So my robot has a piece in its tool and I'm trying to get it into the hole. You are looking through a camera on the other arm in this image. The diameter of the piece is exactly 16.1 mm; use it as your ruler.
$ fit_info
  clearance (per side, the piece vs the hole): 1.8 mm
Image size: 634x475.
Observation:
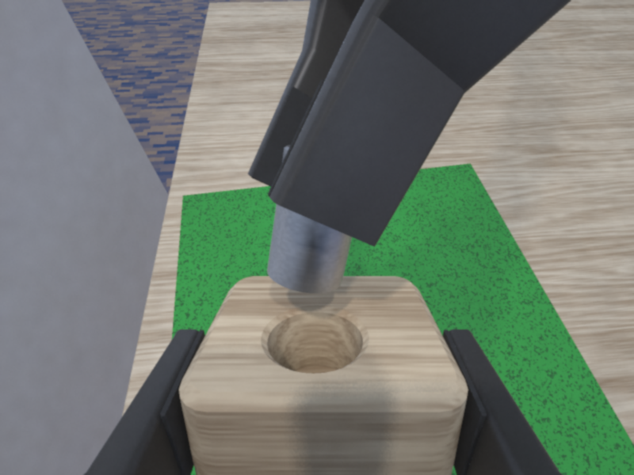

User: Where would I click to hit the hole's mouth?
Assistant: (315, 334)
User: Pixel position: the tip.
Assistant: (305, 274)
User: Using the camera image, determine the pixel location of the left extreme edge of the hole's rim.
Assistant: (267, 335)
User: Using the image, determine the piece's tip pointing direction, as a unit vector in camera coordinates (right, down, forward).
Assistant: [-0.18, 0.93, 0.33]
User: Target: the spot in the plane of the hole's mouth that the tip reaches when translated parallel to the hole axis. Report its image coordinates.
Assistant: (306, 314)
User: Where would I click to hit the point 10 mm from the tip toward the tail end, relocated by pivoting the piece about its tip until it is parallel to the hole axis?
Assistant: (303, 230)
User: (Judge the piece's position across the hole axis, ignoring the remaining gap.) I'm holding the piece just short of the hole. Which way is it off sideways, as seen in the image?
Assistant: Left.
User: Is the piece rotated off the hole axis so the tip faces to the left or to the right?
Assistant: left
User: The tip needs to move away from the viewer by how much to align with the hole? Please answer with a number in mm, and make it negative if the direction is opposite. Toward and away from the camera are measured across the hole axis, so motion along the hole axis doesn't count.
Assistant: -7.3
